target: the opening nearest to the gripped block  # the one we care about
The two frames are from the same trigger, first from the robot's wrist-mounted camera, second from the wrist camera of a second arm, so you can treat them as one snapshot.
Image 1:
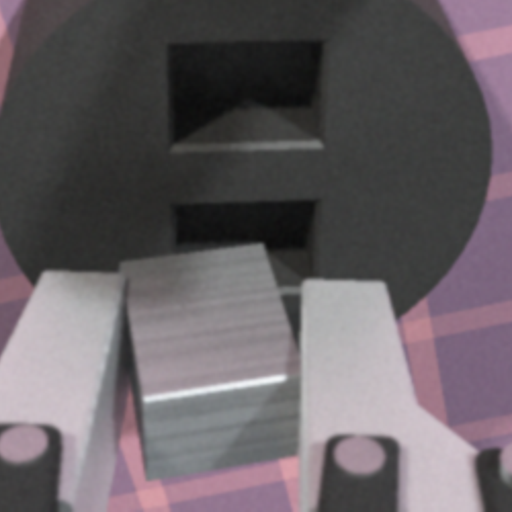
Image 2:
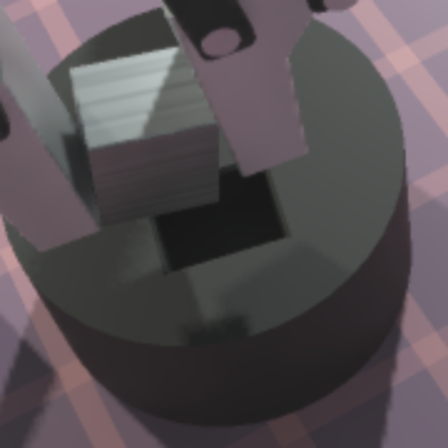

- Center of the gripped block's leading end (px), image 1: (191,292)
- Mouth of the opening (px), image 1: (245,249)
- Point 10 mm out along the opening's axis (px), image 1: (251,299)
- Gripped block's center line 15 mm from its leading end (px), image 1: (214,385)
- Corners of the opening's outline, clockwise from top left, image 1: (175,208), (316,203), (312,289), (177,294)
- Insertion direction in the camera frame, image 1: [-0.08, -0.45, 0.89]
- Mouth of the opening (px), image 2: (215,214)
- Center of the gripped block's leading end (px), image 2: (150,176)
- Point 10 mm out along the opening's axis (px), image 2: (204,179)
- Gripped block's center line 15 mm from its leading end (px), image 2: (144,120)
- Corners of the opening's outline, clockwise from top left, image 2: (146,193), (261,159), (286,235), (167,271)
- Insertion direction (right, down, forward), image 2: [0.08, 0.58, 0.81]
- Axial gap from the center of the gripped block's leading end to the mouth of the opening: 11.1 mm
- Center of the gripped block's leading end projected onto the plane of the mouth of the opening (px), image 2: (164,214)
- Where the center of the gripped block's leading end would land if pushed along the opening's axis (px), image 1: (189,236)
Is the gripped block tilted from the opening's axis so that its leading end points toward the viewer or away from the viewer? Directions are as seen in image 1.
Toward
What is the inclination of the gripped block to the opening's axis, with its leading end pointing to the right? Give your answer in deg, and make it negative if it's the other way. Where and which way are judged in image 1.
-7.9
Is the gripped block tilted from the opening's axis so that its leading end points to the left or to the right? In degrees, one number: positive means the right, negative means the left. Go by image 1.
-7.9
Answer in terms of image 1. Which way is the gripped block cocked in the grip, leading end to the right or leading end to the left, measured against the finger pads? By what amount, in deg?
Left, 14.5 degrees
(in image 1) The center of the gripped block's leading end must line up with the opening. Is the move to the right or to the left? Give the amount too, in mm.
Right, 7.3 mm
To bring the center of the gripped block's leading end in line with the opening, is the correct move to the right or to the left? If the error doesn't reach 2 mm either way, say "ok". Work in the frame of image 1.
Right
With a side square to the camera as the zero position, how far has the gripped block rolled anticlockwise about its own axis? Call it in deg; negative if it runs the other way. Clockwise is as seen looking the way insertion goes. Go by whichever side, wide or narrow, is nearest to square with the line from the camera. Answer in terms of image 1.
-9.8
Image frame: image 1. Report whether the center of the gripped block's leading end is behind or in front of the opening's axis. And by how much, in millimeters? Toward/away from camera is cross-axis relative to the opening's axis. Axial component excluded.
In front, 3.0 mm
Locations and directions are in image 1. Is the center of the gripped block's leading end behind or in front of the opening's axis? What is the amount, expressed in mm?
In front, 3.0 mm
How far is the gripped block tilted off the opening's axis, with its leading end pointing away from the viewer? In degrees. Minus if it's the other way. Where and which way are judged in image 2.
4.5
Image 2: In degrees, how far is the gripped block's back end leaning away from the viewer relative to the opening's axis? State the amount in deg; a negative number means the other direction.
-4.5
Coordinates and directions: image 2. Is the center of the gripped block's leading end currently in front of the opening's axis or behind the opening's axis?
Behind
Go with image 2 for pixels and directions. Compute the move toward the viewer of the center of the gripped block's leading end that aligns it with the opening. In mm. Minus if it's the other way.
2.9
